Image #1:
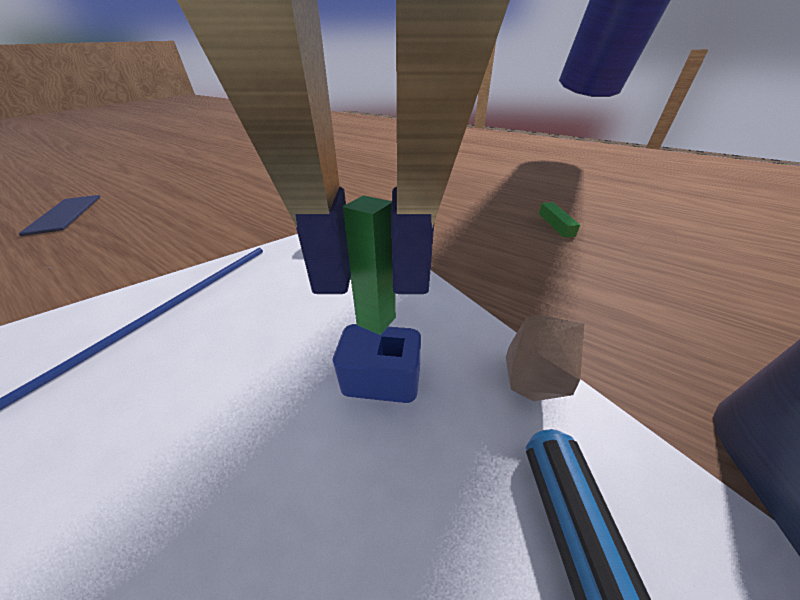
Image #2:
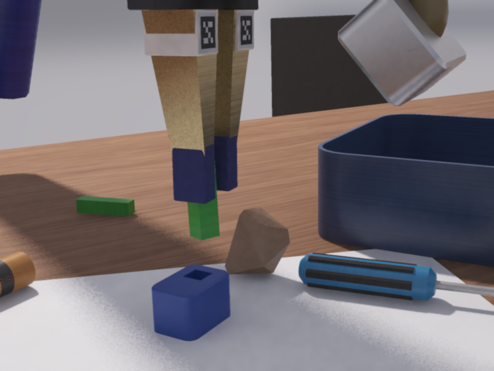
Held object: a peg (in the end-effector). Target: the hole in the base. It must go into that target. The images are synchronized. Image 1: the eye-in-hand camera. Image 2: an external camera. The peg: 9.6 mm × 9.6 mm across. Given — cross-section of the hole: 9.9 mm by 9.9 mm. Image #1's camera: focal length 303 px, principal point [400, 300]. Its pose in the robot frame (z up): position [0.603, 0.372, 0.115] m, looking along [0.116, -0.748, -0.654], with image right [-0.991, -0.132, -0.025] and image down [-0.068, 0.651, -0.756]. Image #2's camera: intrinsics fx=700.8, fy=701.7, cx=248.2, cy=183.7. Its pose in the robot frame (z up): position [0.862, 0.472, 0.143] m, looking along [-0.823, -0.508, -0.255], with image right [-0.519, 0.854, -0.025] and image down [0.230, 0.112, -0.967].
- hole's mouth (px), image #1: [391, 346]
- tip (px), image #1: [376, 321]
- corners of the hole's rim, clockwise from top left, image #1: [381, 336], [405, 338], [401, 357], [376, 355]
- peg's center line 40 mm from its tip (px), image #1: [368, 206]
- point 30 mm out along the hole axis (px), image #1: [387, 287]
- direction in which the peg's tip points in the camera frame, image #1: [0.01, 0.78, 0.62]
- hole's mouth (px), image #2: [197, 274]
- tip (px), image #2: [204, 236]
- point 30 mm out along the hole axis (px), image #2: [195, 212]
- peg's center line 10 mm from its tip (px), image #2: [203, 214]
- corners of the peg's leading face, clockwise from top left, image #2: [189, 236], [208, 231], [219, 235], [201, 240]
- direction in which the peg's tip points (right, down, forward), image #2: [0.06, 0.97, 0.22]
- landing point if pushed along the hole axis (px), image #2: [206, 279]
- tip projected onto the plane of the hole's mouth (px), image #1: [380, 359]
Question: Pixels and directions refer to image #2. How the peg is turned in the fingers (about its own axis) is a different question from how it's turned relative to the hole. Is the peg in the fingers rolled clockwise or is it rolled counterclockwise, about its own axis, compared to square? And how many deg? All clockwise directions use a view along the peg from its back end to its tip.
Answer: clockwise, 30 degrees
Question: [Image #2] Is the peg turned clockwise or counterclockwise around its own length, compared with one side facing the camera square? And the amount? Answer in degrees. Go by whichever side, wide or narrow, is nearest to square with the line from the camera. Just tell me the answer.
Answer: counterclockwise, 31 degrees
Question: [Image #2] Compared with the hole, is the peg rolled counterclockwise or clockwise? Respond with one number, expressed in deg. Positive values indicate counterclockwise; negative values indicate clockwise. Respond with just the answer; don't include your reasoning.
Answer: -23
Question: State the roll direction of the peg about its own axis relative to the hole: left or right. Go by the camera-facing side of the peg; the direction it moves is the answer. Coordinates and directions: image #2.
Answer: left
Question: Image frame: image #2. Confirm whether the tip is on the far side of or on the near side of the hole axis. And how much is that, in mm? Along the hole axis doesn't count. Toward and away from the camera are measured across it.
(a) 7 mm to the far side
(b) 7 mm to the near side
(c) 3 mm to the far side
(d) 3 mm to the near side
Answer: b
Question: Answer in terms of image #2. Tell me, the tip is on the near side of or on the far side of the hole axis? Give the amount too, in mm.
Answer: near side, 7 mm
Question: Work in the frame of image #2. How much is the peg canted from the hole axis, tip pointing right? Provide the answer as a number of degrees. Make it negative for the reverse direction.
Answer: 2
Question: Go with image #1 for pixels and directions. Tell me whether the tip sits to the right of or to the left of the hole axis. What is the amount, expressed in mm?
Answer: left, 5 mm
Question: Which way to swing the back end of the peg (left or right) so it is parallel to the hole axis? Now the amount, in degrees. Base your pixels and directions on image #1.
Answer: left, 1 degree
